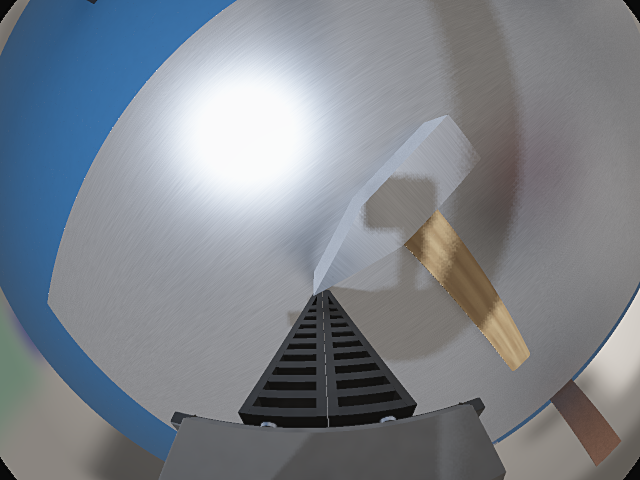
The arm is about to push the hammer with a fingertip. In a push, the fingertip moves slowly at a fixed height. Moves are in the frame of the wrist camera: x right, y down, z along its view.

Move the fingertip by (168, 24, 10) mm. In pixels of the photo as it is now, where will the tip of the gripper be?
(508, 307)

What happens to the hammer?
It slides, and turns counterclockwise by about 15° (seen from above).
